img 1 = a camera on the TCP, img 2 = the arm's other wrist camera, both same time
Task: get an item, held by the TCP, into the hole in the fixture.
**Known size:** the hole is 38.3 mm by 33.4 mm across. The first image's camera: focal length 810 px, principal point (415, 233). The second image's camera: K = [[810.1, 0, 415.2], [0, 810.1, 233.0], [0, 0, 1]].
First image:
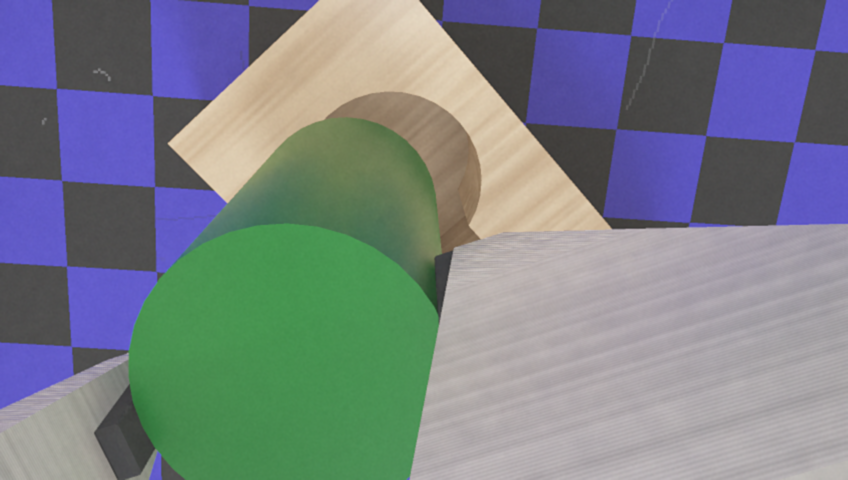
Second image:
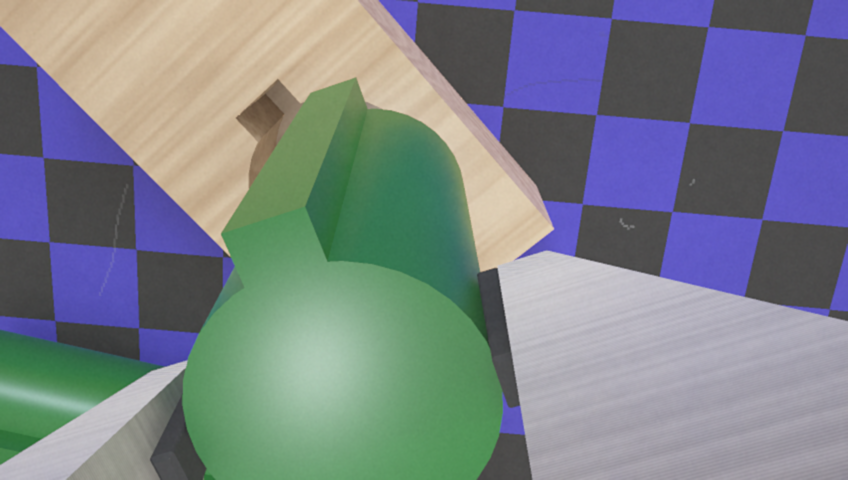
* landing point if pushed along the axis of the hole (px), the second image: (379, 180)
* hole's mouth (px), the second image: (338, 187)
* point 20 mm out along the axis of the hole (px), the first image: (390, 214)

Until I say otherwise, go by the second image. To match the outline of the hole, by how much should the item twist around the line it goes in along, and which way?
Anticlockwise, 23°.

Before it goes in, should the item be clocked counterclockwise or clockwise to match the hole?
counterclockwise

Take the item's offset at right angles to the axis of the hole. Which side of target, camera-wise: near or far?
Near.

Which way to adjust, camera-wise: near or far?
Far.
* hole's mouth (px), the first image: (390, 182)

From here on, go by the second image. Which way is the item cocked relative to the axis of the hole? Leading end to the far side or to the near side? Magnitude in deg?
1° to the near side

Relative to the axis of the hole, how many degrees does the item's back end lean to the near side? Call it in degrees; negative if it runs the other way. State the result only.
-1
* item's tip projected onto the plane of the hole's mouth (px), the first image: (350, 190)
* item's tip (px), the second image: (375, 197)
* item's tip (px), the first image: (347, 206)
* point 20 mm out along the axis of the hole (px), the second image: (324, 221)
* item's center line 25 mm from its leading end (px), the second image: (366, 252)

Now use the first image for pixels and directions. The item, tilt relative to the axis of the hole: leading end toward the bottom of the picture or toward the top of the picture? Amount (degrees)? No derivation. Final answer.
2° down

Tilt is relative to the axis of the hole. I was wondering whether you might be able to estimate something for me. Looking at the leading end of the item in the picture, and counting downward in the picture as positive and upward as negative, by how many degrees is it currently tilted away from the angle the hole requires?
+2°
